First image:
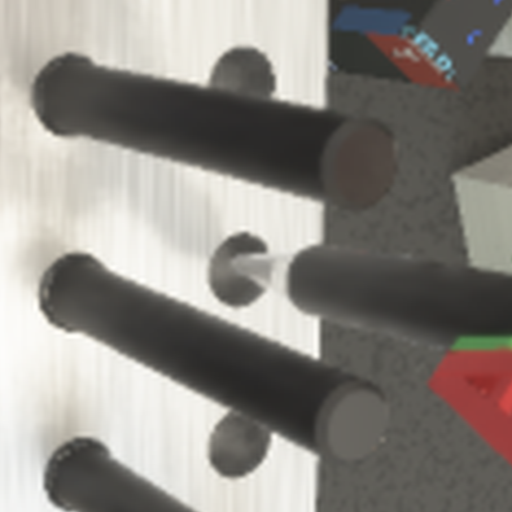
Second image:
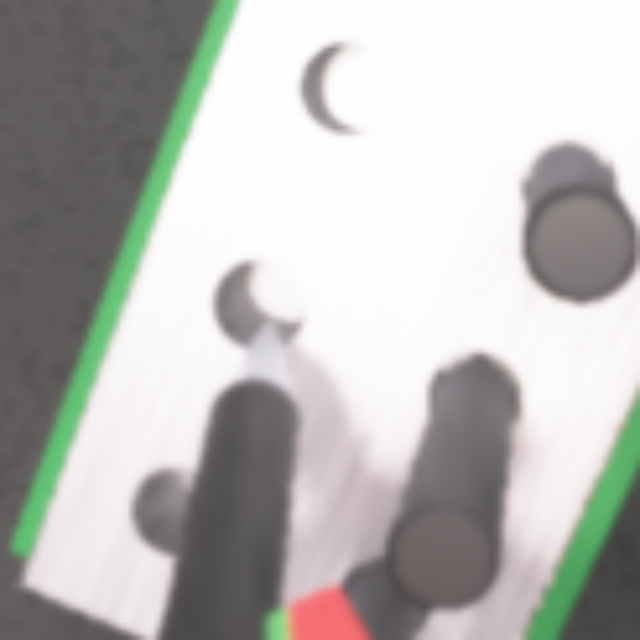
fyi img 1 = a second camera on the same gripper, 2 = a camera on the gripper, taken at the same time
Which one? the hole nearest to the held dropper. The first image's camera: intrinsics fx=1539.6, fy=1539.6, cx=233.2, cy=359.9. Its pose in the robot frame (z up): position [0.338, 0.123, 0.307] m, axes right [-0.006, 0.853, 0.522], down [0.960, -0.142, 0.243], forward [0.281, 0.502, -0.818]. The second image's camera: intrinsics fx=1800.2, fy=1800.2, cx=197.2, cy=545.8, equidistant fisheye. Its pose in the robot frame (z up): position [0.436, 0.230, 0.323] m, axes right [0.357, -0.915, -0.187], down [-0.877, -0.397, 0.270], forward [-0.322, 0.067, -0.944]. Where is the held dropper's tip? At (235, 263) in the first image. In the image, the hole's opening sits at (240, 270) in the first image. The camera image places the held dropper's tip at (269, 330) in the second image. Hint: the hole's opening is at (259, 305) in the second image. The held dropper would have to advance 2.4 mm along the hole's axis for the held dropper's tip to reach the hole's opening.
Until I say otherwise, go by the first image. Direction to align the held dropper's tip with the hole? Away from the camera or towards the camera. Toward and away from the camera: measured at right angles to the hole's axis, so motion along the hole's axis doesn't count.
away
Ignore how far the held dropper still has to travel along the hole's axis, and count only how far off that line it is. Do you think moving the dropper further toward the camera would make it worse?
Yes
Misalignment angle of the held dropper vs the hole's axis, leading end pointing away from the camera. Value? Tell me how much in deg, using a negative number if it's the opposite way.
11.0
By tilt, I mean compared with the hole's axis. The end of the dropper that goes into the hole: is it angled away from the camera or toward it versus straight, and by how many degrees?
Away from the camera, 11.0°
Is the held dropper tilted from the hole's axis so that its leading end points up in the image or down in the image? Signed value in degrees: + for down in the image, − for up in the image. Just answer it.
3.2
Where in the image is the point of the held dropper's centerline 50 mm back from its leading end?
(385, 294)
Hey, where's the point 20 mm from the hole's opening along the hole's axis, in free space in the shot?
(311, 296)
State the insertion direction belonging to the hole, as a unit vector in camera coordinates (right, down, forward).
[-0.52, -0.24, 0.82]
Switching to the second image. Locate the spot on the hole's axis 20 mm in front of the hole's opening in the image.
(232, 330)
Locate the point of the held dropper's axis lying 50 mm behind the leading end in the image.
(241, 496)
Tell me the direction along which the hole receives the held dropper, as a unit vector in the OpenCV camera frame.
[0.19, -0.27, 0.94]
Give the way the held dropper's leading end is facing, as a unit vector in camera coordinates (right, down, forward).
[0.09, -0.44, 0.89]
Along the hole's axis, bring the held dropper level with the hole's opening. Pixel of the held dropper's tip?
(271, 327)
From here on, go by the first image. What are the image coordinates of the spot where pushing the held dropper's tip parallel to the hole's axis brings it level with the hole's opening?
(227, 260)
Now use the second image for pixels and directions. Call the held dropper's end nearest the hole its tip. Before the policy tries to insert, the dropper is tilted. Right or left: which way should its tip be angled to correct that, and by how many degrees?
Right, 5.4 degrees
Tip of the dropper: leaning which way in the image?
Left
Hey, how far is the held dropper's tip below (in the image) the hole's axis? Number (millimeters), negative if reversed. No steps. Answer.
2.7
